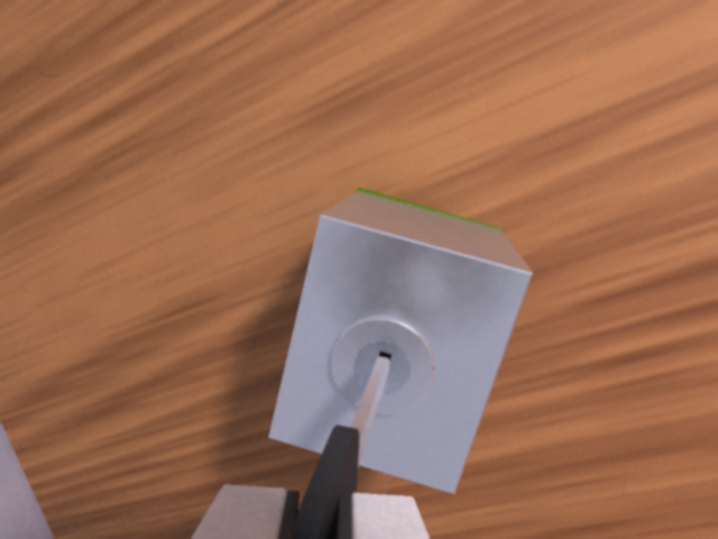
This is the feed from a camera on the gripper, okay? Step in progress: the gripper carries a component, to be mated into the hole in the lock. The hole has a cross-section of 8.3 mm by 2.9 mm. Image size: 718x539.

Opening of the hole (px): (381, 368)
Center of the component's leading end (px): (384, 364)
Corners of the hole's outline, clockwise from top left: (380, 350), (392, 354), (383, 385), (371, 381)
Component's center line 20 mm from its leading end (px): (364, 422)
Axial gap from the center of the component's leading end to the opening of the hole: 6.6 mm
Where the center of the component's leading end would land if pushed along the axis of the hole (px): (386, 353)
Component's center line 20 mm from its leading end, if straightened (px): (374, 408)
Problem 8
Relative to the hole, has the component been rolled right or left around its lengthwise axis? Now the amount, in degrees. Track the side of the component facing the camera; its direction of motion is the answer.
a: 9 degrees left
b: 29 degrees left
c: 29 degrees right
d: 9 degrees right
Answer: a
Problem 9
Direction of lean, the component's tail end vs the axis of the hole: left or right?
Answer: Left
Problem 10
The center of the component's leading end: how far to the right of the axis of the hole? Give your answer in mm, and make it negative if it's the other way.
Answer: 0.4
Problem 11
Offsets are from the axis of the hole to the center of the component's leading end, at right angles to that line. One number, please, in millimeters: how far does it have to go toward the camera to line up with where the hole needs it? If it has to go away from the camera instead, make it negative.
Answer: -4.0 mm
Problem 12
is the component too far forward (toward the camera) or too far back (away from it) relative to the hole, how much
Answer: too far forward, 4.0 mm
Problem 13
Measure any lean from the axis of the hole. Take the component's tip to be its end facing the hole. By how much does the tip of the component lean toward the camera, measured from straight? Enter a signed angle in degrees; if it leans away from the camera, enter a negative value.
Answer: 11°
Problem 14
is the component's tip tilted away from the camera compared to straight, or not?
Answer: no
